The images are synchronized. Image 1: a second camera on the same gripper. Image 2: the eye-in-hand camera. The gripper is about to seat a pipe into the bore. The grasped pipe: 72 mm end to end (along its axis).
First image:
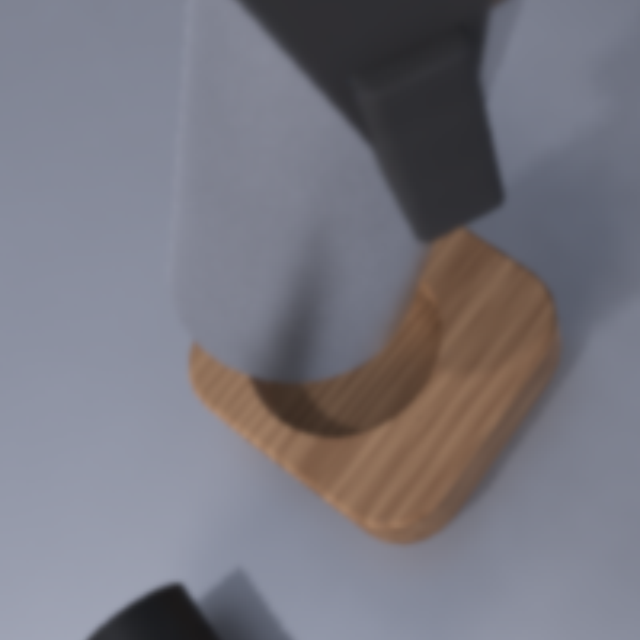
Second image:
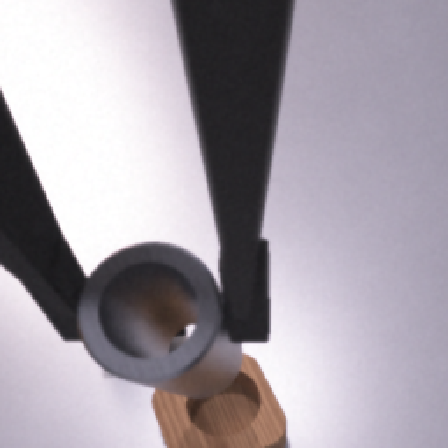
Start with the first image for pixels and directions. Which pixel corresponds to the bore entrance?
(344, 338)

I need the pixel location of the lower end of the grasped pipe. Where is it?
(296, 270)

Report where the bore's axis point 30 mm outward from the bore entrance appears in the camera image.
(304, 277)

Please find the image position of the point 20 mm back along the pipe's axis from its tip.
(314, 189)

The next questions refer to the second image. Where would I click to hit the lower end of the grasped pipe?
(198, 353)

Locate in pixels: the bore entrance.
(223, 401)

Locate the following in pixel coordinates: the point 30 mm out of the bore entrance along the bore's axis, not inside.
(216, 370)

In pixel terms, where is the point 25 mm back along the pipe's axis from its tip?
(186, 342)

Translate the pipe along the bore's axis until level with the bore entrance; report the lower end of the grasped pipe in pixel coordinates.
(212, 401)

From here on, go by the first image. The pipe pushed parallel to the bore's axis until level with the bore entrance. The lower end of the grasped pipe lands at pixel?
(357, 362)

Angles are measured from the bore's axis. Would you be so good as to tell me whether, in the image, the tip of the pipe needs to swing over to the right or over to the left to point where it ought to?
It needs to swing 18° over to the right.

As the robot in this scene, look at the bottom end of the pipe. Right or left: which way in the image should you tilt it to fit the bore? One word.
right

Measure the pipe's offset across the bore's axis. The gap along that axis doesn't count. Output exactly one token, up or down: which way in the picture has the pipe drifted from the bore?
down

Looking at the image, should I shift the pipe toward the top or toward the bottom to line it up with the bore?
Shift it toward the top of the image.

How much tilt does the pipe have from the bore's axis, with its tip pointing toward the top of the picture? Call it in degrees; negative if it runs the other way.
-11

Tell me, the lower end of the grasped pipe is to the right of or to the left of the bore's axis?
right

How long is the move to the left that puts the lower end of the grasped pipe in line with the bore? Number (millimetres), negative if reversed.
2.8
